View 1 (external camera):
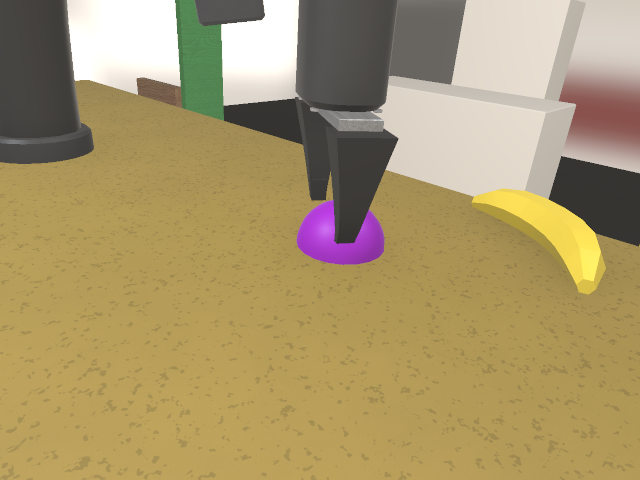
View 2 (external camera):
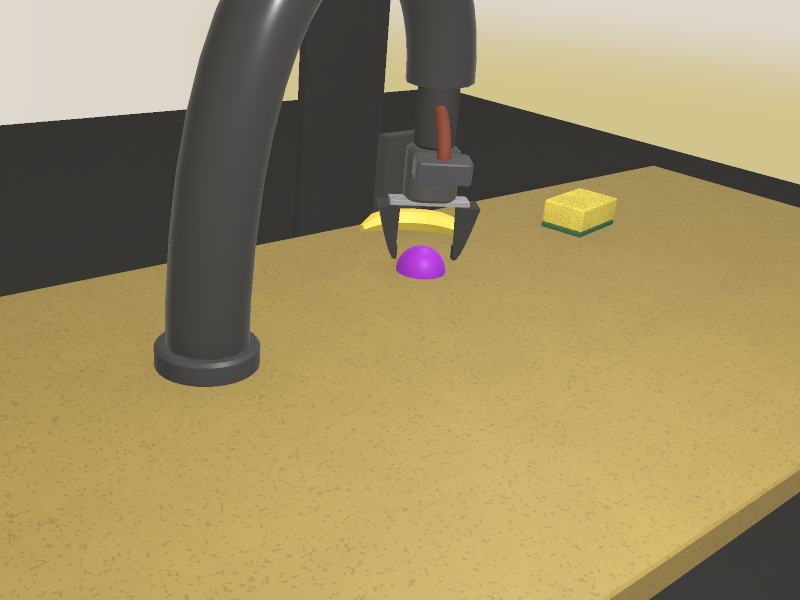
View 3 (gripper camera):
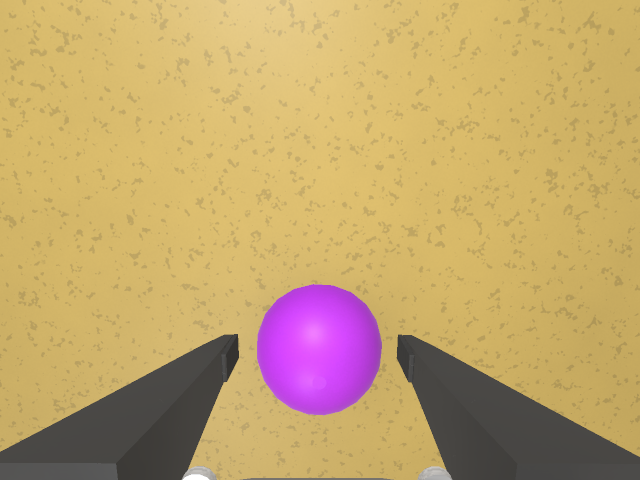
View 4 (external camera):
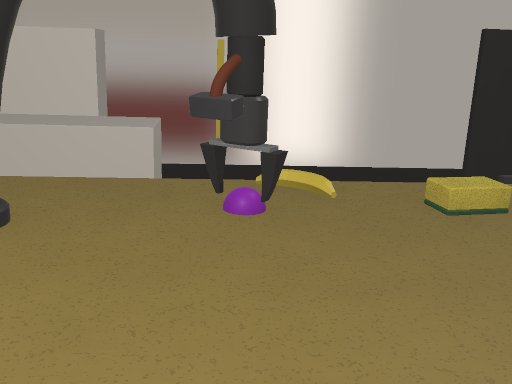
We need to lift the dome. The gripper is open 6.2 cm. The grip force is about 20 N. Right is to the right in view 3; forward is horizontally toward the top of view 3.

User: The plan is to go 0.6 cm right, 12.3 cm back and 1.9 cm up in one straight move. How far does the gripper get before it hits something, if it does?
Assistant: All the way
